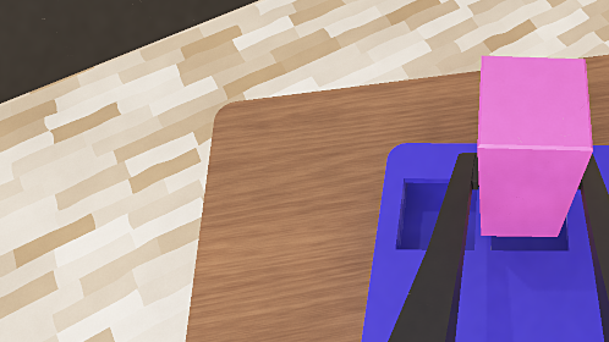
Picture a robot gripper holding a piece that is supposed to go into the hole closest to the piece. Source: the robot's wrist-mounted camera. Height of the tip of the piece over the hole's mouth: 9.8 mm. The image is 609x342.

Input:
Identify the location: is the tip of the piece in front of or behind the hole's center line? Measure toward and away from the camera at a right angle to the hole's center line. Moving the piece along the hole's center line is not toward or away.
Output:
behind
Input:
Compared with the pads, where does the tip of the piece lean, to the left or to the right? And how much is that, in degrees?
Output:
3° left
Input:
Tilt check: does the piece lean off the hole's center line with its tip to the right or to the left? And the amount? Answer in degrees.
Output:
2° left
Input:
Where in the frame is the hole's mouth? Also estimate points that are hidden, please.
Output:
(529, 214)
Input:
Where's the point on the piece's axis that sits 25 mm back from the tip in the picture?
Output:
(522, 179)
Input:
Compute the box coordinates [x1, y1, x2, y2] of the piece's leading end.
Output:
[483, 169, 555, 235]
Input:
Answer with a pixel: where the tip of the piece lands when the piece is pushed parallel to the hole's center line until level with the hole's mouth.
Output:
(518, 209)
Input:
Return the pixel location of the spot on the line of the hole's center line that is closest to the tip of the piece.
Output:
(530, 206)
